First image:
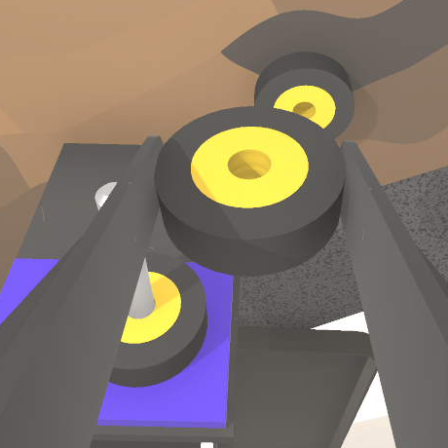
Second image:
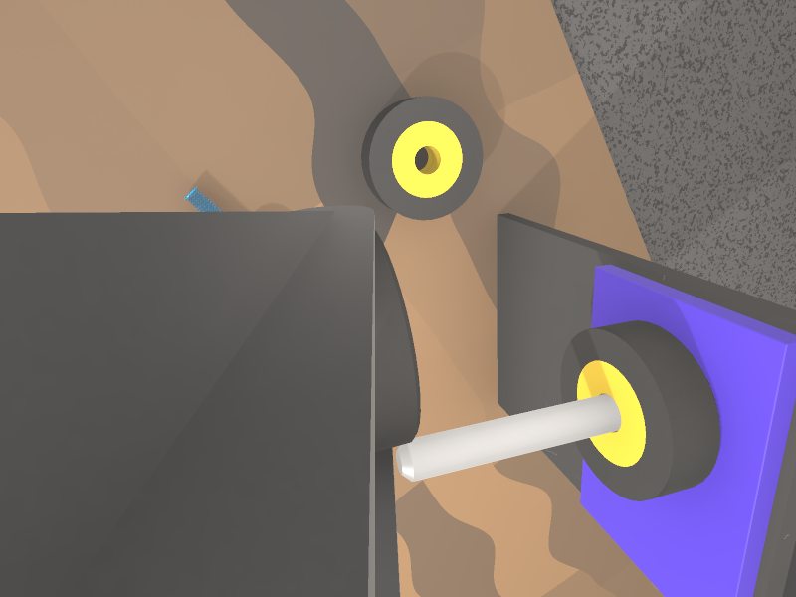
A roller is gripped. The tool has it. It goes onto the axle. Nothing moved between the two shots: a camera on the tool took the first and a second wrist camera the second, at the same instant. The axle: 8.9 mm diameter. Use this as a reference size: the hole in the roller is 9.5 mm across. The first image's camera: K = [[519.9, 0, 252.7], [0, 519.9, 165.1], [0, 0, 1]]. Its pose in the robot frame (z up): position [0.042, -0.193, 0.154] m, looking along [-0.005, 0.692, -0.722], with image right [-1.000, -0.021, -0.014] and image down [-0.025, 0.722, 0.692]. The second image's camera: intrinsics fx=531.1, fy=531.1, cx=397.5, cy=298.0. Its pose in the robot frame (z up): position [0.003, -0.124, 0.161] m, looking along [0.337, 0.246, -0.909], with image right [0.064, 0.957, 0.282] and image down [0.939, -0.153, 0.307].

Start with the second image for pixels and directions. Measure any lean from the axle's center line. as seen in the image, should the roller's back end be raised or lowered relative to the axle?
it should be raised.
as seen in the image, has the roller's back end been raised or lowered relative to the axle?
it's been lowered.
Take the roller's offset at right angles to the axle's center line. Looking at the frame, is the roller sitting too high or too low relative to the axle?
Too high
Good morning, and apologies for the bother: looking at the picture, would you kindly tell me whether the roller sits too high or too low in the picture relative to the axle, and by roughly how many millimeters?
Too high, by 26.1 mm
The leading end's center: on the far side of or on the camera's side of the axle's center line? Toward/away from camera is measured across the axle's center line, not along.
camera's side
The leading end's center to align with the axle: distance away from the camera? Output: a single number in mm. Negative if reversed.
22.5
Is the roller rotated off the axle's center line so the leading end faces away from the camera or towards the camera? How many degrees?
towards, 2°
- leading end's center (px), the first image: x=251, y=204
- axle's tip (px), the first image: x=112, y=189
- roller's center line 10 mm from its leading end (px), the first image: x=249, y=173
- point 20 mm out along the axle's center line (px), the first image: x=96, y=125
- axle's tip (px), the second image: x=399, y=462
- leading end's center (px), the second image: x=385, y=330
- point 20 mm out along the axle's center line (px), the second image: x=307, y=484
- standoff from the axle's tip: 2.1 mm
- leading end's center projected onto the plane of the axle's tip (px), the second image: x=396, y=328
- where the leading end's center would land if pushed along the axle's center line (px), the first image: x=251, y=210
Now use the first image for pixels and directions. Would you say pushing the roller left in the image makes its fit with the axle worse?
No
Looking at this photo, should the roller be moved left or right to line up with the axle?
It should be moved left.
